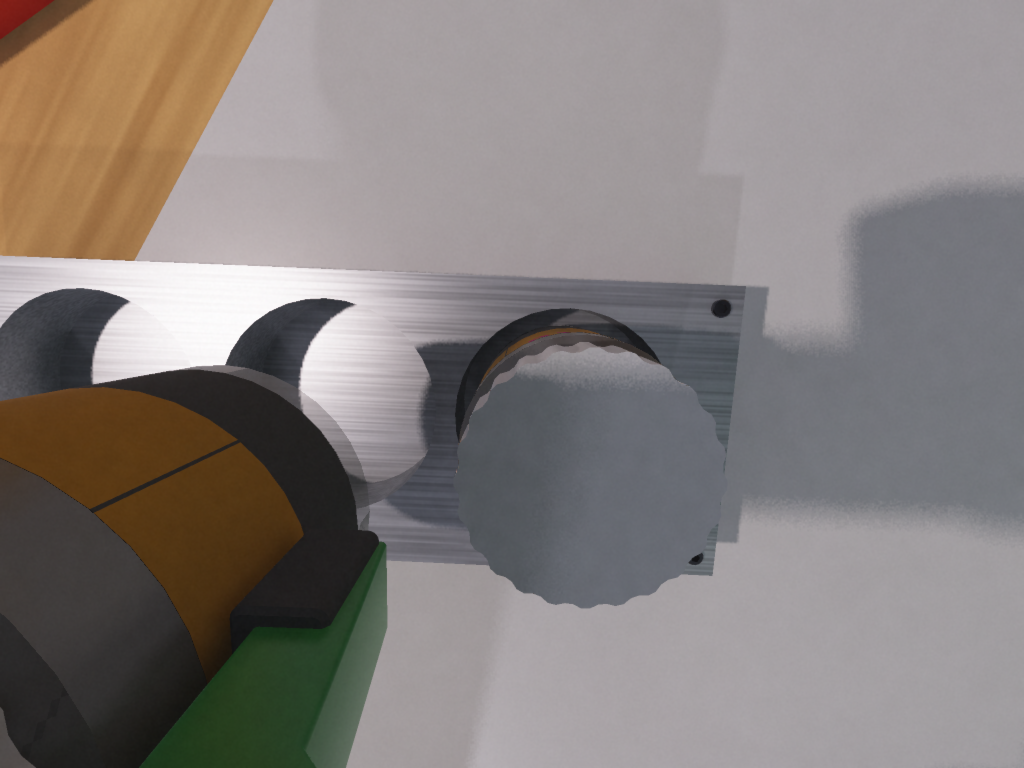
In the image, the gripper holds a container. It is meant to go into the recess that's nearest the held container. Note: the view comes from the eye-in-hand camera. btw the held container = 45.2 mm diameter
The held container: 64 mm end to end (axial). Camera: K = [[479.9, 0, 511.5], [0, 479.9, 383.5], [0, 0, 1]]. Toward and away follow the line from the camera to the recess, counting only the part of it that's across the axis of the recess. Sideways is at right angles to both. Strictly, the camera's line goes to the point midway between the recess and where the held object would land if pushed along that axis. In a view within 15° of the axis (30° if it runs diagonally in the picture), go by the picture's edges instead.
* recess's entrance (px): (327, 408)
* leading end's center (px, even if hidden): (237, 499)
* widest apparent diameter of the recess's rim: 221 px
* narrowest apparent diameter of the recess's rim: 206 px
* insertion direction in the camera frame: [0.02, -0.16, 0.99]
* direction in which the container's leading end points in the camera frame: [0.02, -0.16, 0.99]
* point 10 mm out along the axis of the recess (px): (310, 417)
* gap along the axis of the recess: 42 mm
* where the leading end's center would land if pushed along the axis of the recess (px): (335, 433)
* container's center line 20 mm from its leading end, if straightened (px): (143, 562)
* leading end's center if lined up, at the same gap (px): (224, 462)
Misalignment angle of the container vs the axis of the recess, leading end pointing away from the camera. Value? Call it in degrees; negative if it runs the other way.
0
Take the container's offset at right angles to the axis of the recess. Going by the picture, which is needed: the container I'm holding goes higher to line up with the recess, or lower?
higher
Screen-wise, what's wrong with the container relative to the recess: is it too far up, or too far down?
It's too far down on the screen.
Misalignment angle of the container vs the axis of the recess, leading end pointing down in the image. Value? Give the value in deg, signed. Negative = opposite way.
0
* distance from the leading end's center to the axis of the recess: 7 mm
